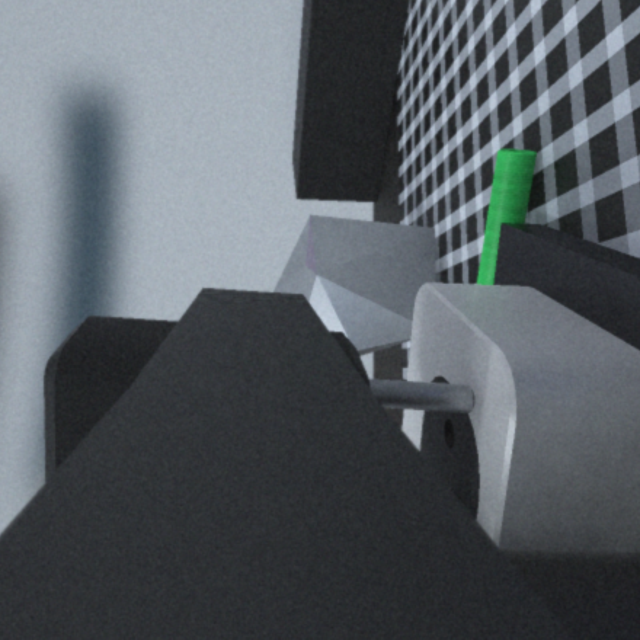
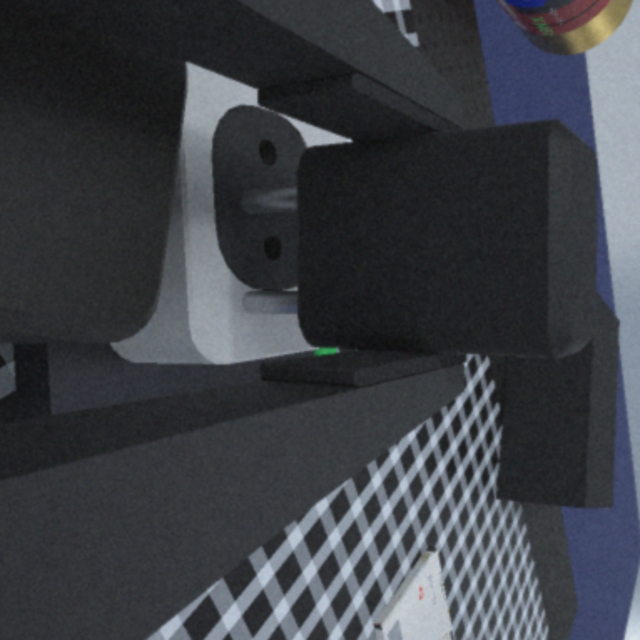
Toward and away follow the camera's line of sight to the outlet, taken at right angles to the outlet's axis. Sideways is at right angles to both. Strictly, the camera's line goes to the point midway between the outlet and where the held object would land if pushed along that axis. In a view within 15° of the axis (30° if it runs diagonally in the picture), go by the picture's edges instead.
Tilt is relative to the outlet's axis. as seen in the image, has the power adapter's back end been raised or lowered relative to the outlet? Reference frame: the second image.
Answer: it's been lowered.

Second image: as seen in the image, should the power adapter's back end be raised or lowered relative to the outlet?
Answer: it should be raised.

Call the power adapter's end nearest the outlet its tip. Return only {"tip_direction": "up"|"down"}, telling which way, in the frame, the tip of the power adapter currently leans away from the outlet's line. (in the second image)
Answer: {"tip_direction": "up"}

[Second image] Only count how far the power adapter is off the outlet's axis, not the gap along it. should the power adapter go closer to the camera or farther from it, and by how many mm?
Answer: farther from the camera, 8.7 mm

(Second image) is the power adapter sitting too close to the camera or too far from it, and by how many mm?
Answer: too close to the camera, 8.7 mm

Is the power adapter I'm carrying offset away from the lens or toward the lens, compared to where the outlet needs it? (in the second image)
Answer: It's offset toward the lens.

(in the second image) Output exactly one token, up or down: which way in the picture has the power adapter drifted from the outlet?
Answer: down

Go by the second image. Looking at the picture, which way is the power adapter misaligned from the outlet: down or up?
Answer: Down

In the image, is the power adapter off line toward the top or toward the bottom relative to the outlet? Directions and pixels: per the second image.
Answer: Toward the bottom
